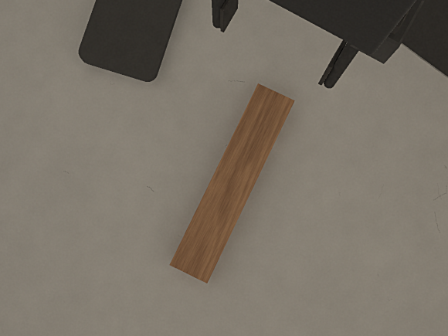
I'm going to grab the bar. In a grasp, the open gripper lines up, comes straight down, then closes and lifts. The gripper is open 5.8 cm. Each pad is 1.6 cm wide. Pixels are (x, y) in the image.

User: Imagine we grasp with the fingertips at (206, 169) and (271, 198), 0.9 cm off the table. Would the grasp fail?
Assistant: No
